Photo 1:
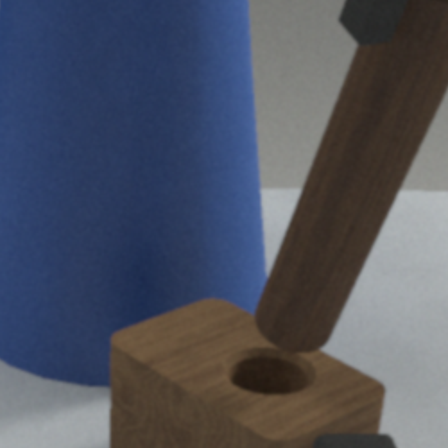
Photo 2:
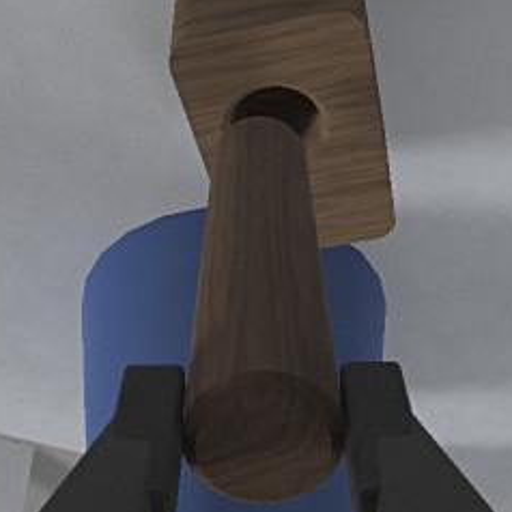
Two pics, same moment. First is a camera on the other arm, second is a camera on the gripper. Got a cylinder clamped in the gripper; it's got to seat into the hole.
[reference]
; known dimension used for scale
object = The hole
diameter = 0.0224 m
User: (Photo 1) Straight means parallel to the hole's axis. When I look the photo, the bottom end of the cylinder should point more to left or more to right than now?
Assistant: right
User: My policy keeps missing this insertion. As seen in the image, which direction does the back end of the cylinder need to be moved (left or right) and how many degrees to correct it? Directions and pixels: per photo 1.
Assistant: Left, 12 degrees
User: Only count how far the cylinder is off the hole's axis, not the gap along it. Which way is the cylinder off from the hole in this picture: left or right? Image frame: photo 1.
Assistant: right
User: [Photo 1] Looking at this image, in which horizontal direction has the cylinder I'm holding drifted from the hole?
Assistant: To the right.
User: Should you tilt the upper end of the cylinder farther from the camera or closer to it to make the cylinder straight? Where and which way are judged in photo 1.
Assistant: farther
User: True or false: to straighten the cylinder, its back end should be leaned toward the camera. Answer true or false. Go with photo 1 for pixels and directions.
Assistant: false
